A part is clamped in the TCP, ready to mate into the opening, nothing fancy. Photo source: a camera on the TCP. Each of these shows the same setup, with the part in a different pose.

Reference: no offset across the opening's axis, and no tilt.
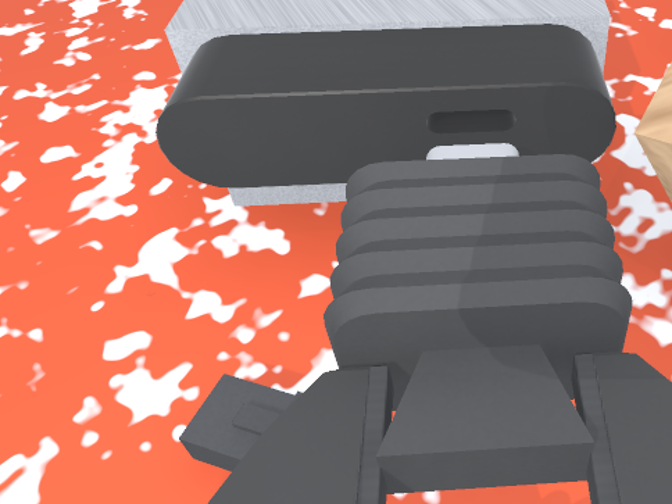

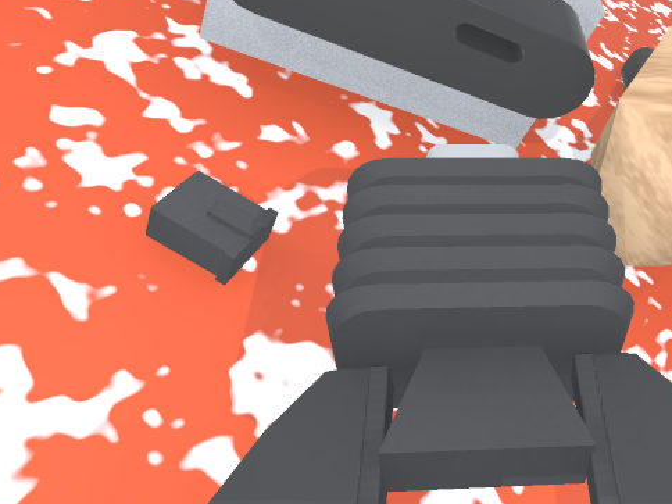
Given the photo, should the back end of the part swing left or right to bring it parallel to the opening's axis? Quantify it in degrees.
0°
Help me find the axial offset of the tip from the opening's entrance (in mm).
38 mm

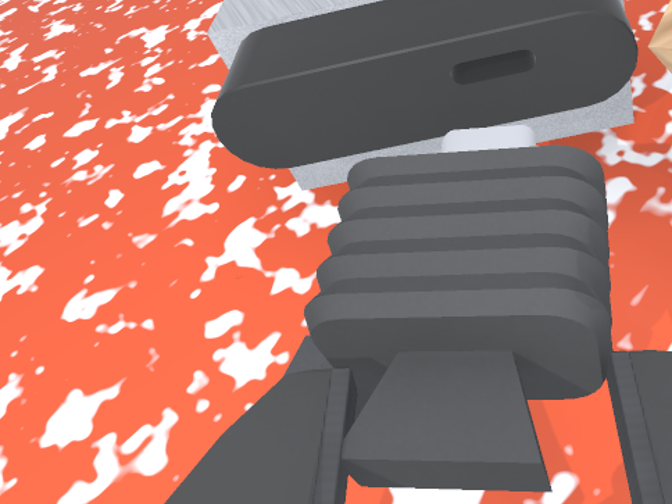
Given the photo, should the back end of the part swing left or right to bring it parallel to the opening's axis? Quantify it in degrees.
right, 9°
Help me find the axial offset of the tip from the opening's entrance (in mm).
20 mm

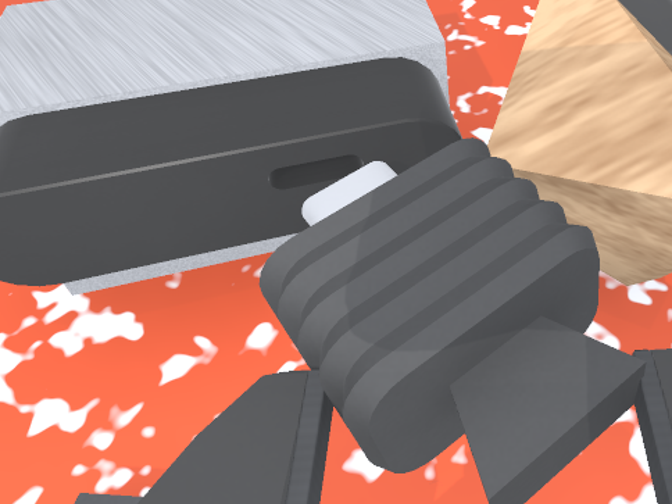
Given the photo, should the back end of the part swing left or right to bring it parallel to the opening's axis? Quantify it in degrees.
left, 21°
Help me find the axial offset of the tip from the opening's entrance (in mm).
10 mm

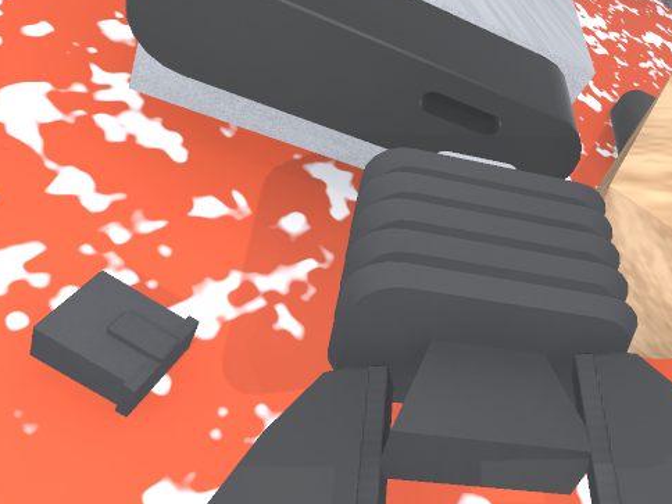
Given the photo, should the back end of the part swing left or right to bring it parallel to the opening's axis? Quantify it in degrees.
0°
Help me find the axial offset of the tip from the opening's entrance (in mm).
12 mm

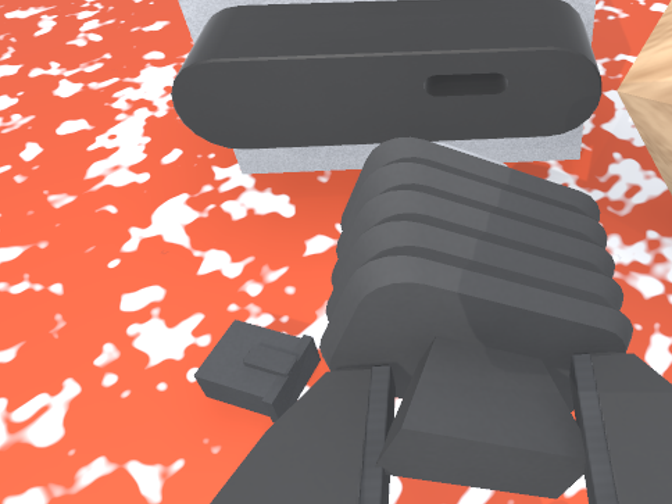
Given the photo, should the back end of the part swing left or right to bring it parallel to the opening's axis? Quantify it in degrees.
left, 1°
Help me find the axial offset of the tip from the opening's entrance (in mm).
21 mm
